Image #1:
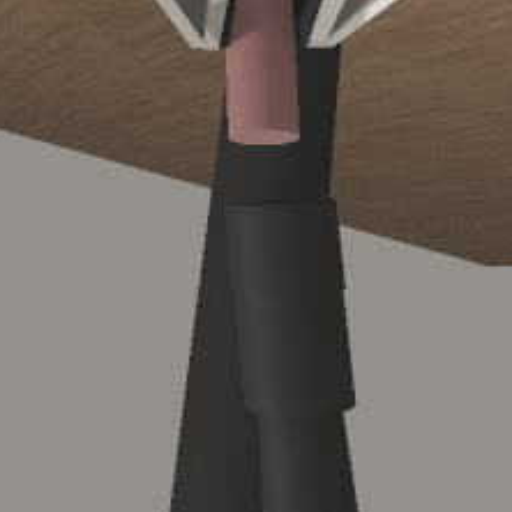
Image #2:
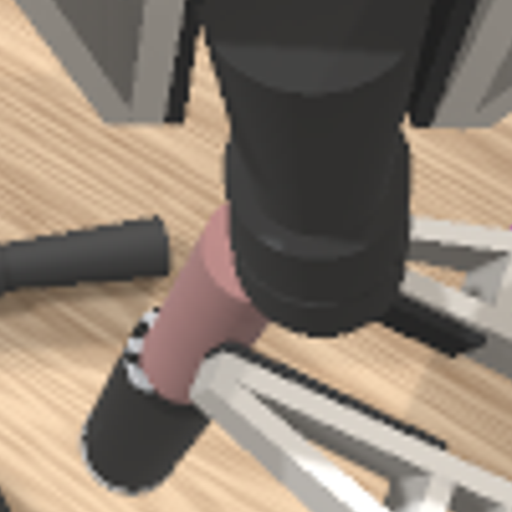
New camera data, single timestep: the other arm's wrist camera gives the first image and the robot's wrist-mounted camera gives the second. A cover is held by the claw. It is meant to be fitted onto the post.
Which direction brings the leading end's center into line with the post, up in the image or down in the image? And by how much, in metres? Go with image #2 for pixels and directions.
0.0032 m up

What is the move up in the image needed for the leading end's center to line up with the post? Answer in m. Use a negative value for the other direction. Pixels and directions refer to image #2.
0.0032

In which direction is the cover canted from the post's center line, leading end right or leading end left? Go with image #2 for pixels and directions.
right

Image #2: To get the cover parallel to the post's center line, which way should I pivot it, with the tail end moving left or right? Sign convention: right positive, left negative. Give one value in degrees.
11.3

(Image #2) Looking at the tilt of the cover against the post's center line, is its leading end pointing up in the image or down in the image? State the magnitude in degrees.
0.2° down

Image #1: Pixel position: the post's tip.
(263, 137)

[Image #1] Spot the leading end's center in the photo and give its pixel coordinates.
(279, 200)

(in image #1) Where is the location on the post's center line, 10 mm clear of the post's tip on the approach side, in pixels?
(266, 203)

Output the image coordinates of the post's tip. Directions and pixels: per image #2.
(256, 248)

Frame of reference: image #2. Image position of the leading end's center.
(319, 254)

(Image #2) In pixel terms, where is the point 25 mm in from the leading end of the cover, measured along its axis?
(317, 177)

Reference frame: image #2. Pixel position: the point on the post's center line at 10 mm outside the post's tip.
(274, 221)

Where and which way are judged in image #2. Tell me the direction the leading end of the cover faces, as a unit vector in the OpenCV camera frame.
[0.19, 0.38, 0.91]

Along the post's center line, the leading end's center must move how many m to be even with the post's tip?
0.0103 m

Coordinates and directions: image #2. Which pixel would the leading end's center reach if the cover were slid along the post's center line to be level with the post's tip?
(299, 281)

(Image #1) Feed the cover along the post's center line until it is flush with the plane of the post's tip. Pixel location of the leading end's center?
(276, 130)
